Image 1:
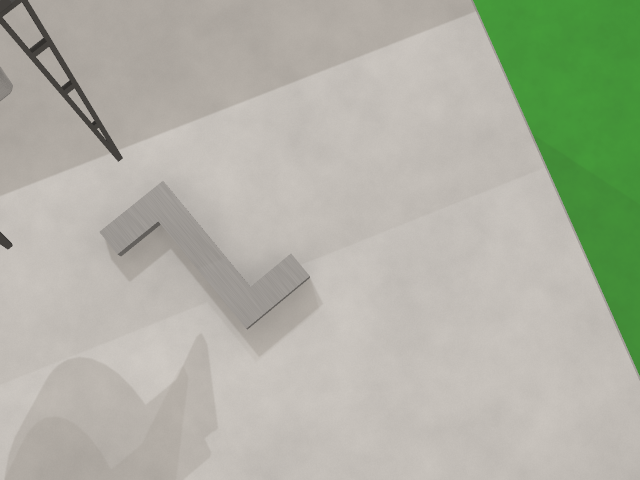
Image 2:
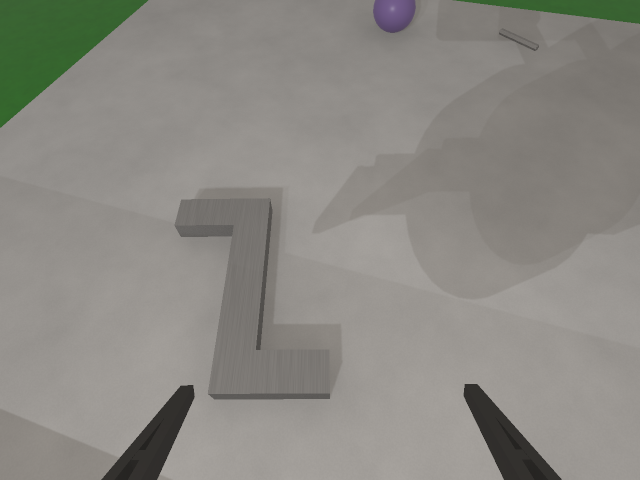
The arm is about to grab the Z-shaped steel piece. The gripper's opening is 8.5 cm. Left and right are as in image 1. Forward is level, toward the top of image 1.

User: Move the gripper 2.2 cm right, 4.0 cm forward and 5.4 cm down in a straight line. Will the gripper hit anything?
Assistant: No.
